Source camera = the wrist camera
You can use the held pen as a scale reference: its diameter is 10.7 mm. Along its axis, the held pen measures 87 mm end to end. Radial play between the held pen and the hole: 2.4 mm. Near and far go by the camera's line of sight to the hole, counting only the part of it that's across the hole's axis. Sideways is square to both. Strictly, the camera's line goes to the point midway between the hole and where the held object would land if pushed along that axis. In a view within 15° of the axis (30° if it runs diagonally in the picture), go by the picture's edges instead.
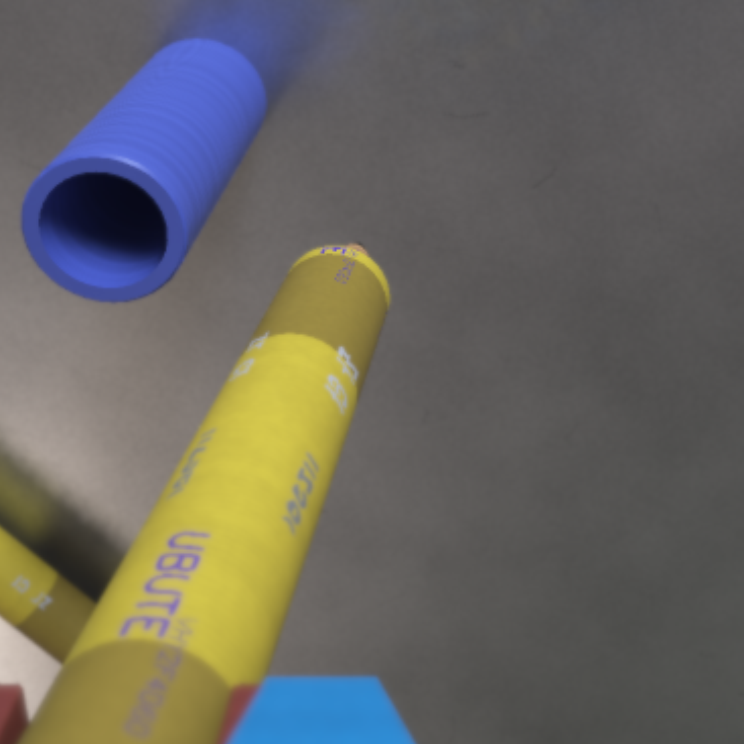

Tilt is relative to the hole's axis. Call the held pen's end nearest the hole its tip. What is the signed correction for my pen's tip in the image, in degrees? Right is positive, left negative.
-4°
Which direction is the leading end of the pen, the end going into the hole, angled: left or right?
right
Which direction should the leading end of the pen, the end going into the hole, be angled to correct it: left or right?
left
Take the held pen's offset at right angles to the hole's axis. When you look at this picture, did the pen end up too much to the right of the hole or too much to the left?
right
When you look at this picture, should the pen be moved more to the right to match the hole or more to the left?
left
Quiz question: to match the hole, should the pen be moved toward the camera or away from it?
Away from it
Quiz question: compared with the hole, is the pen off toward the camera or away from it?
Toward it
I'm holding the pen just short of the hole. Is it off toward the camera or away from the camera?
It's off toward the camera.
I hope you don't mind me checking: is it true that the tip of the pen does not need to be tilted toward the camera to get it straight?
No
